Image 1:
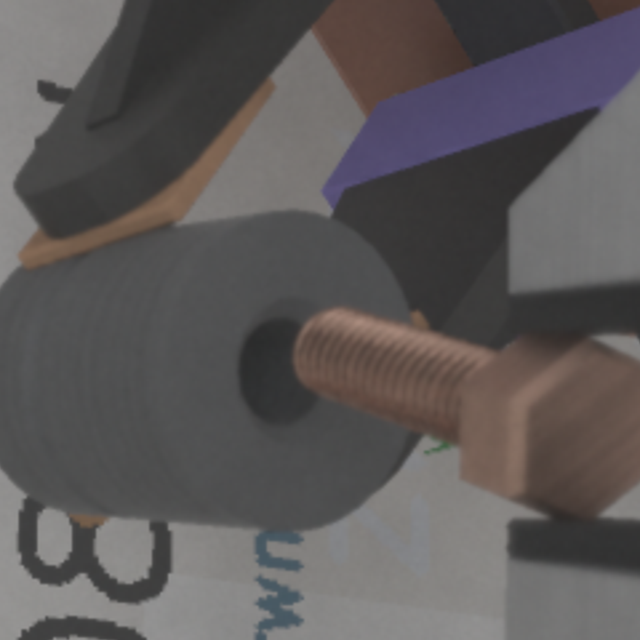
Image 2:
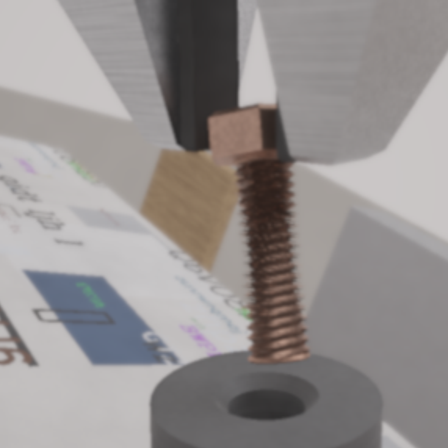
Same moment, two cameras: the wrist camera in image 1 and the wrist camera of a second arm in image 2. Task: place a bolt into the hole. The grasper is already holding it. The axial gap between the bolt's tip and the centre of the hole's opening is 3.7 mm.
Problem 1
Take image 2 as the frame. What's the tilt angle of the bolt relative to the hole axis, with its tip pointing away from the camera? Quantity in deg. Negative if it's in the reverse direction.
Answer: -15.2
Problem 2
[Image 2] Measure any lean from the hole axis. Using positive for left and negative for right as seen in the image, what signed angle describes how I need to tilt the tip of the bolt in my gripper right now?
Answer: 4.8°
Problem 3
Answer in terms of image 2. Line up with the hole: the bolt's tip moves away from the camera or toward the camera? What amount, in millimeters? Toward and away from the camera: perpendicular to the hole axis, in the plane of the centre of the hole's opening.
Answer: 0.5 mm away
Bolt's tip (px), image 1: [331, 350]
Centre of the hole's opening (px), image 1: [295, 371]
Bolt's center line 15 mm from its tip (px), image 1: [488, 402]
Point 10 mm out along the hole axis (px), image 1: [411, 367]
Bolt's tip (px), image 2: [279, 359]
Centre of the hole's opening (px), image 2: [266, 394]
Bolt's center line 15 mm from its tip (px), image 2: [266, 197]
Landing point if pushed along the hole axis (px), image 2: [279, 397]
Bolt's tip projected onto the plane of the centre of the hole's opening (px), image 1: [290, 352]
